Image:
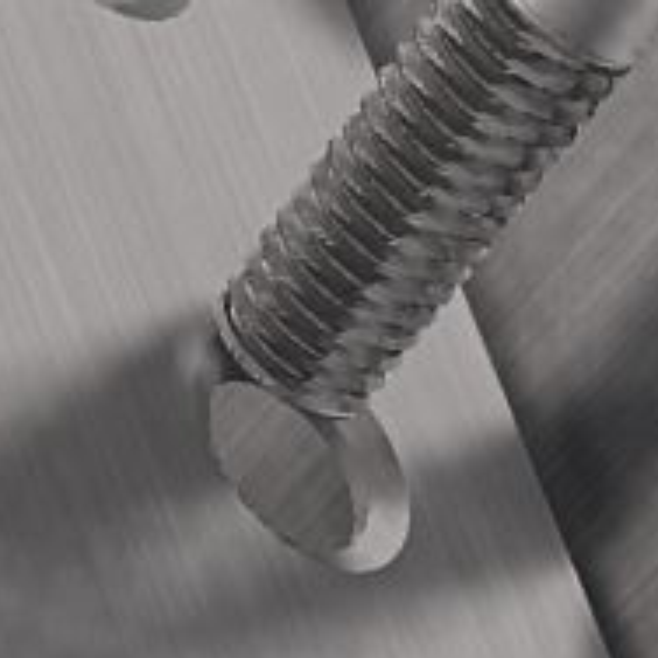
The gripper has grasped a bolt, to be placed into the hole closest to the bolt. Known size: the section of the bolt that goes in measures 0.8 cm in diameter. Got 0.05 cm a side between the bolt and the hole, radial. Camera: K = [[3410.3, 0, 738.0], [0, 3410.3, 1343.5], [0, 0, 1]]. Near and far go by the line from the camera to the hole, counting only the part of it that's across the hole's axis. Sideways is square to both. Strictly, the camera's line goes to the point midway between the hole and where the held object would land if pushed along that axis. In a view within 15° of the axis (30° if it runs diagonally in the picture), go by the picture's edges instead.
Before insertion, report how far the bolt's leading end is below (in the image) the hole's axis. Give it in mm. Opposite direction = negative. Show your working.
Tip at [287, 357], hole at [304, 449]
Gap along the axis ≈ 1.0 mm
Pushed straight in, it lands at [273, 369]
Its miss has a component of 81.1 px toward the top of the picture
Scale that way ≈ 23.87 px/mm
Offset = 81.1 / 23.87 = 3.4 mm
So: -3.4
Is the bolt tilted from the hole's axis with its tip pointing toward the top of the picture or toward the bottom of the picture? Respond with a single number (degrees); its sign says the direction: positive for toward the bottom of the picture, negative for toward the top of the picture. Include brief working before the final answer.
Tip at [287, 357]
10 mm back along its center line: [417, 186]
If it were straight, that would be at [438, 230]
The difference has a component of 48.0 px toward the top of the picture
At about 25.04 px/mm, that's 48.0 / 25.04 = 1.9 mm
Its rear end leans asin(1.9 / 10) = 11° that way, so its tip points toward the bottom of the picture
So: 11
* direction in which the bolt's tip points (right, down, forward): [-0.62, 0.56, 0.56]
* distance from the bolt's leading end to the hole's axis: 3.9 mm
